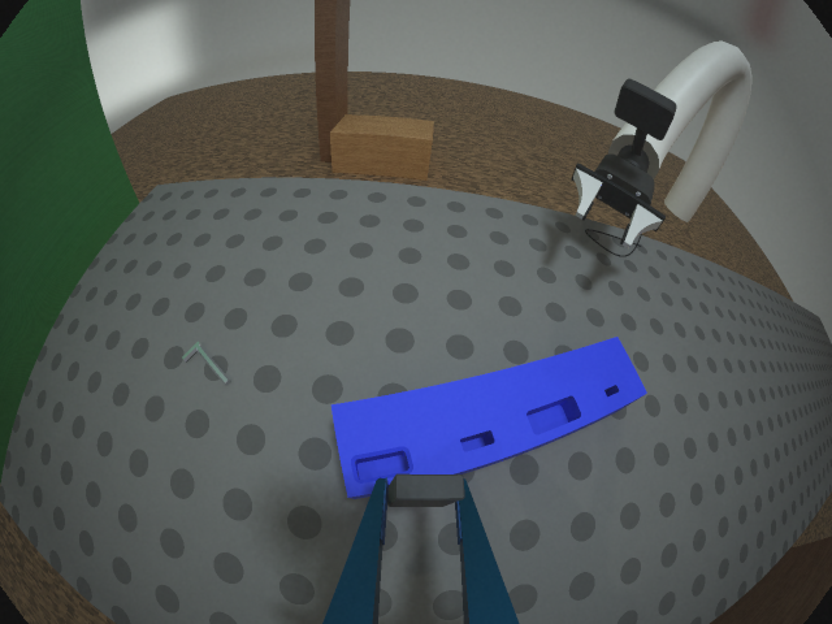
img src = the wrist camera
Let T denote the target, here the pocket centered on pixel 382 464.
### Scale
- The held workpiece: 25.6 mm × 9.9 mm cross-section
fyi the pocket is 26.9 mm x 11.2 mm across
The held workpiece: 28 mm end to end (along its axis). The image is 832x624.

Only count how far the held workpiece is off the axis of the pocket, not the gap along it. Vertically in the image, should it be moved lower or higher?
Higher

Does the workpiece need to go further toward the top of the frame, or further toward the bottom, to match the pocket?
Further toward the top

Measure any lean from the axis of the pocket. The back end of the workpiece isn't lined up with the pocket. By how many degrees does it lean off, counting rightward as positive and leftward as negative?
+5°

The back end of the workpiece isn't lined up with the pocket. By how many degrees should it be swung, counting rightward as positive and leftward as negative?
-5°

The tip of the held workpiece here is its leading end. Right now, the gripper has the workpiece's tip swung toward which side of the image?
Left

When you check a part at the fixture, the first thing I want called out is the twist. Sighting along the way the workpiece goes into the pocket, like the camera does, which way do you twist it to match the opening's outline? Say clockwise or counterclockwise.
counterclockwise

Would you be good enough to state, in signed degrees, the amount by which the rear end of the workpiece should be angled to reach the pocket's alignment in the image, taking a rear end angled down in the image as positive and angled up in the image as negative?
+6°

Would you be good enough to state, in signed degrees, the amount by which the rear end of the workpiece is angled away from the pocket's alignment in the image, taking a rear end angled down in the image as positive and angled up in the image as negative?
-6°

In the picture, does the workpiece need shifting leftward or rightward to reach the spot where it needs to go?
It needs shifting leftward.
